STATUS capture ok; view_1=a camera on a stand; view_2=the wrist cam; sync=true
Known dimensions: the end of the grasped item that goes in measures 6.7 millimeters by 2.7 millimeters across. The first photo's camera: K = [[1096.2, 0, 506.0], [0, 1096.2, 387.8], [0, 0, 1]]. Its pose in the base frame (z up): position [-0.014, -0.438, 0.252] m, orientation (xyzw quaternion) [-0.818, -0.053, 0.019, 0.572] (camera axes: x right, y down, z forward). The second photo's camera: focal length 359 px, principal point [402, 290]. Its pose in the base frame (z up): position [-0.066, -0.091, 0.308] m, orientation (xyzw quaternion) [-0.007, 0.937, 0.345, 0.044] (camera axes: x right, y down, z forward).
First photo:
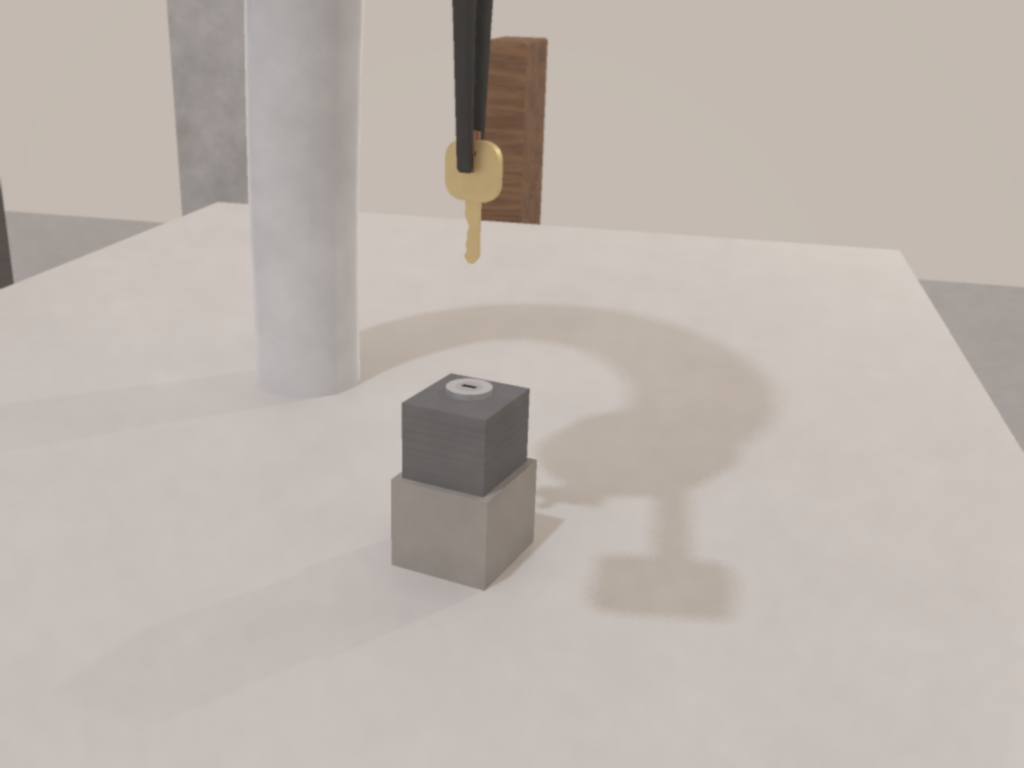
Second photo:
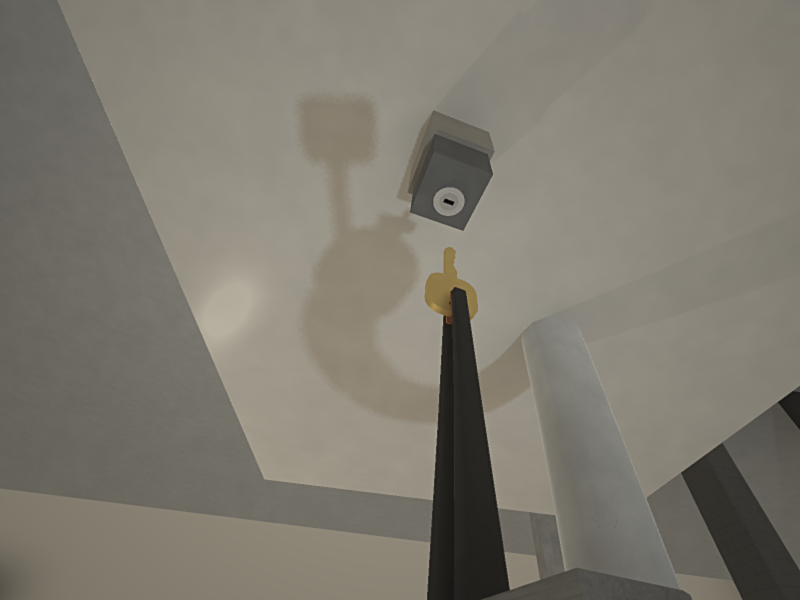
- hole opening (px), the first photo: [469, 386]
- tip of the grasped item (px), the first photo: [471, 262]
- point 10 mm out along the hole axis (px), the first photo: [469, 365]
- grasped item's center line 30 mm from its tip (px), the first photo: [472, 193]
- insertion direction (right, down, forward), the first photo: [-0.03, 0.94, 0.35]
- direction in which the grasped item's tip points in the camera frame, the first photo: [-0.03, 0.94, 0.35]
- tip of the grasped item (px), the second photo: [450, 249]
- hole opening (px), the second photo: [448, 201]
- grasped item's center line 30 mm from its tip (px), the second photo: [450, 282]
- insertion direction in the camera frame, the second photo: [0.09, -0.65, 0.76]
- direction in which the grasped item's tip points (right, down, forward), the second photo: [0.09, -0.65, 0.76]
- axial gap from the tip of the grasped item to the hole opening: 0.0568 m
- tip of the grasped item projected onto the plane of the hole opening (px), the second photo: [448, 202]
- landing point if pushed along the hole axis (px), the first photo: [469, 386]
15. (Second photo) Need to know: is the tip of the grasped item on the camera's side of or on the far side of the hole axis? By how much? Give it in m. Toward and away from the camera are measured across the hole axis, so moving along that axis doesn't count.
0.0000 m
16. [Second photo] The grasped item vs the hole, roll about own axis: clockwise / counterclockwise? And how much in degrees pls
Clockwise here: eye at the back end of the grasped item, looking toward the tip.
0°
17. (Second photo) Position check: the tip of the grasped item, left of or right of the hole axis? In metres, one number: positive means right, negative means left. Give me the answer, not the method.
0.0000
